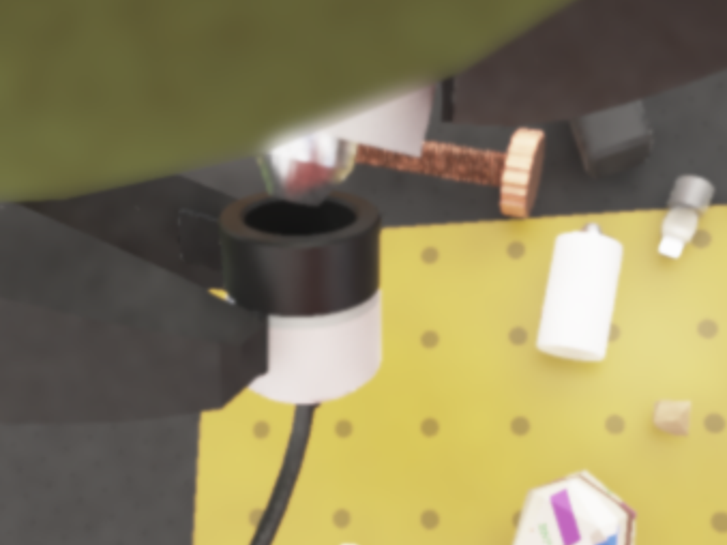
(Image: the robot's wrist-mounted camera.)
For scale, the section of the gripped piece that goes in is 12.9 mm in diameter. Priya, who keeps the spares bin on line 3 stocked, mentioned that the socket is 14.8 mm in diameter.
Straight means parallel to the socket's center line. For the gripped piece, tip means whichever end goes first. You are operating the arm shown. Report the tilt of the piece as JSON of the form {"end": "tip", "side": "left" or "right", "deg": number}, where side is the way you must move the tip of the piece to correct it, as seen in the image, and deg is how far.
{"end": "tip", "side": "right", "deg": 14}
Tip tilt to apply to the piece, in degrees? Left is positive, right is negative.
-14°
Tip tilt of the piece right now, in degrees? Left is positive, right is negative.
+14°
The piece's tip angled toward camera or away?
toward
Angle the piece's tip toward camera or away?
away
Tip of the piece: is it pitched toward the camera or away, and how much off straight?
Toward, 14°
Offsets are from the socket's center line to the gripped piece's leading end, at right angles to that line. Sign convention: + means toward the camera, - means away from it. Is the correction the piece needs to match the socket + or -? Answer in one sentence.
The correction is -.
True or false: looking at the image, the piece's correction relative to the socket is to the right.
True
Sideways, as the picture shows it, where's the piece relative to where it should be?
Too far left
